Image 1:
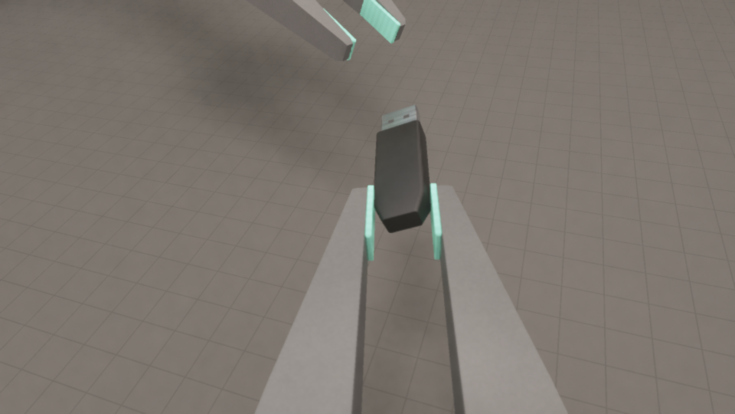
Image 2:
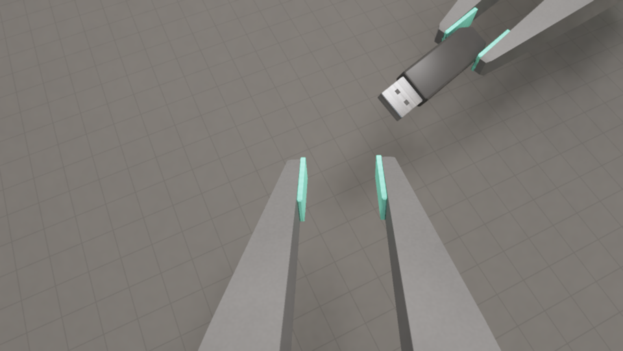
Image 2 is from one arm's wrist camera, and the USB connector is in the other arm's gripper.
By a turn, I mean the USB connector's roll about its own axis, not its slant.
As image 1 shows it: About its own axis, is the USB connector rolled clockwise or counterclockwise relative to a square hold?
counterclockwise
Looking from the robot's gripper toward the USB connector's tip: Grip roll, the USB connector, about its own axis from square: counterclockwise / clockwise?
counterclockwise
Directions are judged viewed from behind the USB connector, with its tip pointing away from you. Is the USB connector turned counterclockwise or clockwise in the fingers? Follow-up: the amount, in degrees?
counterclockwise, 18°
